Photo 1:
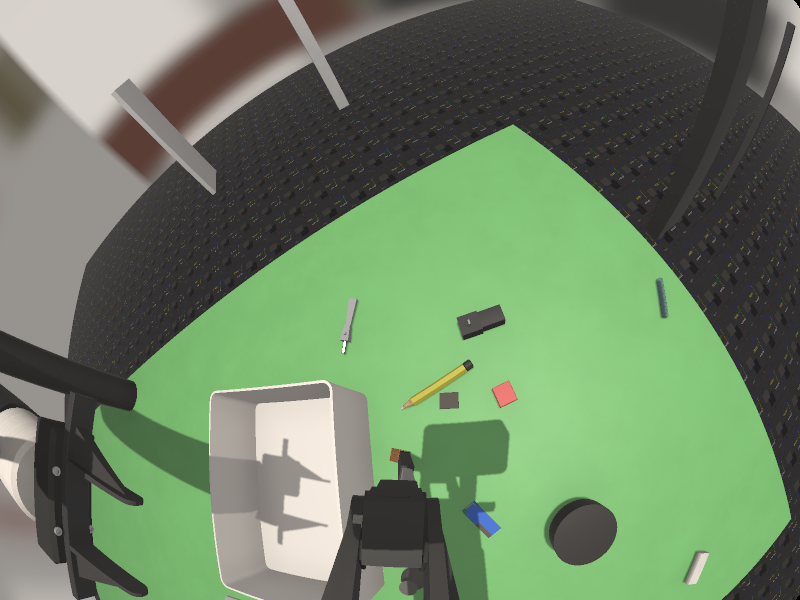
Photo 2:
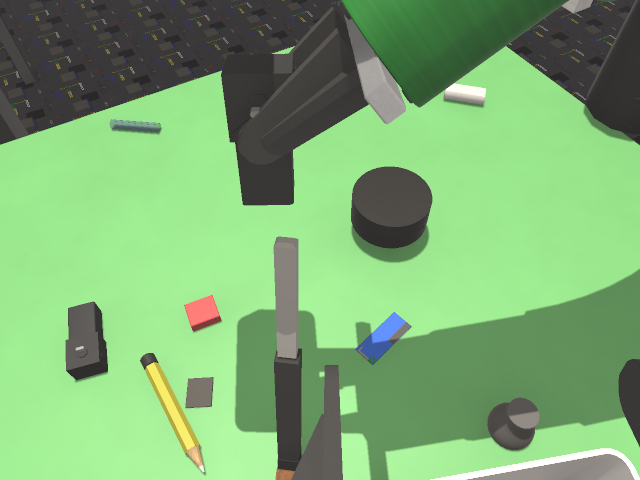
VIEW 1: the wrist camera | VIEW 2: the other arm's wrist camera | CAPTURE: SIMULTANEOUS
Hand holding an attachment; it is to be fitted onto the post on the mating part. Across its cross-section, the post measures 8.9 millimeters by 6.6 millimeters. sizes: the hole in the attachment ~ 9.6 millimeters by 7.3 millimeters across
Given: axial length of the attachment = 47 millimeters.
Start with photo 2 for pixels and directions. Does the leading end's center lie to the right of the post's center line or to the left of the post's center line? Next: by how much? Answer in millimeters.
5.8 mm left
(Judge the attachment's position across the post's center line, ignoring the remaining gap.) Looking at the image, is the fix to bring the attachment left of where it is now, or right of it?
The fix is to bring it right.
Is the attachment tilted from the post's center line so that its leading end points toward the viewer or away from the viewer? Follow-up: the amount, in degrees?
1° away
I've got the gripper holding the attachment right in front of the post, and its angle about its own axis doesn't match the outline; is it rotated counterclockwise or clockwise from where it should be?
It's rotated 8° counterclockwise from where it should be.
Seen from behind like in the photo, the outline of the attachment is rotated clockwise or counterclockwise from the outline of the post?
counterclockwise
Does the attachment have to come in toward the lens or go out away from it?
out
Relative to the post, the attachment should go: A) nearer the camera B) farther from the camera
B
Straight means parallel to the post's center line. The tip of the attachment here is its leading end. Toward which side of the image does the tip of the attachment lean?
Right
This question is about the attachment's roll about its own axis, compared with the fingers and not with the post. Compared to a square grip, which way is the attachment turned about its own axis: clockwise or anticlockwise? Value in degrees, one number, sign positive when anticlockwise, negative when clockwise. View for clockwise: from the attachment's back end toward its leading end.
0
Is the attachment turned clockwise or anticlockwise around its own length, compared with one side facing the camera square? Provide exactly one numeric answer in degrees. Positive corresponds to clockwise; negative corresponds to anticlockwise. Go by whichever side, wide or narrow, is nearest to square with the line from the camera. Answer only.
+6
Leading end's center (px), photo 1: [397, 499]
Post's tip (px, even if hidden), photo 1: [409, 497]
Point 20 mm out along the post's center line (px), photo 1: [411, 508]
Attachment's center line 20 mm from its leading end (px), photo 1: [396, 511]
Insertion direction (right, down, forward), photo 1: [0.02, 0.36, 0.93]
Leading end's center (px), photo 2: [269, 193]
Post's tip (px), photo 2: [286, 240]
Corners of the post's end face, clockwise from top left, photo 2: [279, 236], [294, 237], [292, 243], [277, 242]
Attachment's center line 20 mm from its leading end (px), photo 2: [265, 143]
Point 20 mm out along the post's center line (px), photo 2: [285, 197]
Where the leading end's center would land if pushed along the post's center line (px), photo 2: [271, 249]
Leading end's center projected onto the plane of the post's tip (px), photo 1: [397, 487]
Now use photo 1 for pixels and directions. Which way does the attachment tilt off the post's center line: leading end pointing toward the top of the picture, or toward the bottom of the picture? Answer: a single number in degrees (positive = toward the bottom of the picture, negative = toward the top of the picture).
+2
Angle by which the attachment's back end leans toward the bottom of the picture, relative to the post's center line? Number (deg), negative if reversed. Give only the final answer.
-2
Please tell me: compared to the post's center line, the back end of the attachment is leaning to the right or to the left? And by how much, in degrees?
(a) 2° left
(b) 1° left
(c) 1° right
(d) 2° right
a
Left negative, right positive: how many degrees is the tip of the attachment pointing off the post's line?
2°
